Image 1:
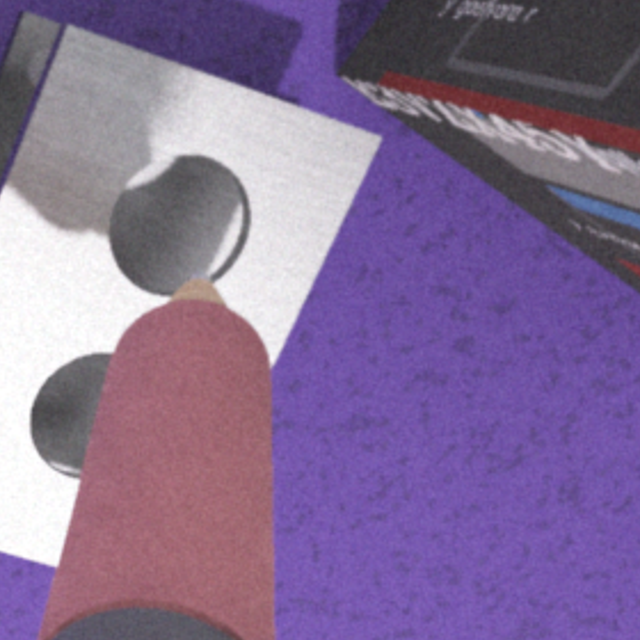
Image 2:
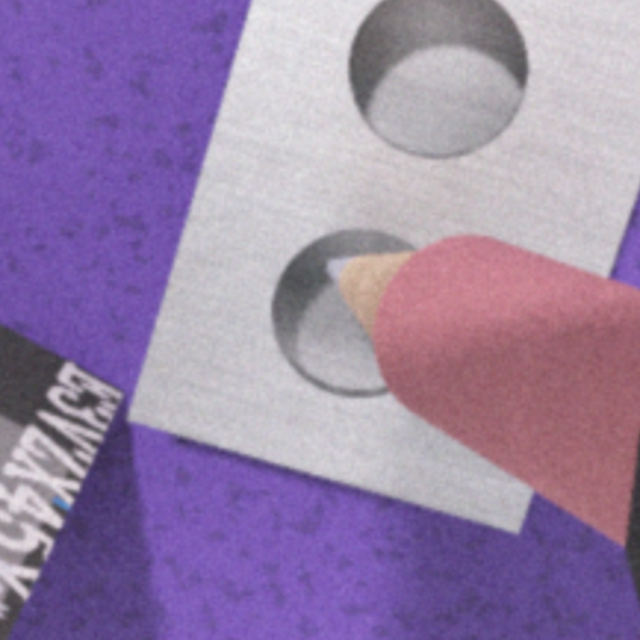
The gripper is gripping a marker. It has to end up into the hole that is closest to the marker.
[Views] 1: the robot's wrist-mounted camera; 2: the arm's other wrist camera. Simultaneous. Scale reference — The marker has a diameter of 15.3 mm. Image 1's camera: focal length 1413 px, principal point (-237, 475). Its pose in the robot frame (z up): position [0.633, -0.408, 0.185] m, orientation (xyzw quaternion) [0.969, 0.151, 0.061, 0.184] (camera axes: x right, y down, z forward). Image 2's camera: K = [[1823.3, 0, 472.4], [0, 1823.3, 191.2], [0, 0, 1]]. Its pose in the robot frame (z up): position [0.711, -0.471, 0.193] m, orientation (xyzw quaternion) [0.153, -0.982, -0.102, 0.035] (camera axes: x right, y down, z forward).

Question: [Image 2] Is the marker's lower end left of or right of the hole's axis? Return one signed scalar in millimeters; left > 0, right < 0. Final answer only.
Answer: 2.9
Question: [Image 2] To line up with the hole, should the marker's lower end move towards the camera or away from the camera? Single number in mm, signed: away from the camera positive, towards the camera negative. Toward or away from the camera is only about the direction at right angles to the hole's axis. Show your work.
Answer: Image 2: leading end at (334, 267), hole at (359, 314)
Image 1: leading end at (200, 277), hole at (179, 227)
Let g be the gap along the axis, d the offset away from image 2's camera, and s the offset to the right in image 2
s ≈ -2.9 mm
In image 2 it looks -4.2 mm out along the axis: 0.28 g + 0.96 d + 0.03 s = -4.2
In image 1 it looks 5.3 mm out along the axis: 0.39 g - 0.36 d - 0.84 s = 5.3
Solving: g = 2.7 mm, d = -5.1 mm
=> 5.1
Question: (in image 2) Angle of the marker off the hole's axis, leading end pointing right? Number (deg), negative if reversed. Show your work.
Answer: Leading end at (334, 267)
50 mm back along its center line: (569, 380)
If it were straight, that would be at (307, 453)
The difference has a component of 254.0 px right
At about 14.54 px/mm, that's 254.0 / 14.54 = 17.5 mm
Its tail end leans asin(17.5 / 50) = 20° that way, so its leading end points left
=> -20
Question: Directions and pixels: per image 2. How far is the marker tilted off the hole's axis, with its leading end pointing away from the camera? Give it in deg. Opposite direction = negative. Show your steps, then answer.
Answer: Leading end at (334, 267)
50 mm back along its center line: (569, 380)
If it were straight, that would be at (307, 453)
The difference has a component of 82.2 px towards the camera
At about 13.88 px/mm, that's 82.2 / 13.88 = 5.9 mm
Its tail end leans asin(5.9 / 50) = 7° that way, so its leading end points away from the camera
=> 7
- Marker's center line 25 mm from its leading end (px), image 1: (191, 350)
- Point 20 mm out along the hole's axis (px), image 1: (244, 267)
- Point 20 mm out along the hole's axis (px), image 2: (354, 378)
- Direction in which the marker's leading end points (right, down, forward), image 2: [-0.40, -0.12, 0.91]
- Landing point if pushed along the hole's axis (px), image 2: (335, 260)
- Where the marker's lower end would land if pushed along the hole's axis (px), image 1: (193, 271)
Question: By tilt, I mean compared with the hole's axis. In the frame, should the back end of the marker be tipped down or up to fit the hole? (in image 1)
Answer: up
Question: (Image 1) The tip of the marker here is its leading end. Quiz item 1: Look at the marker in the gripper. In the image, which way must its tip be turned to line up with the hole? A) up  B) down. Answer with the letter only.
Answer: B
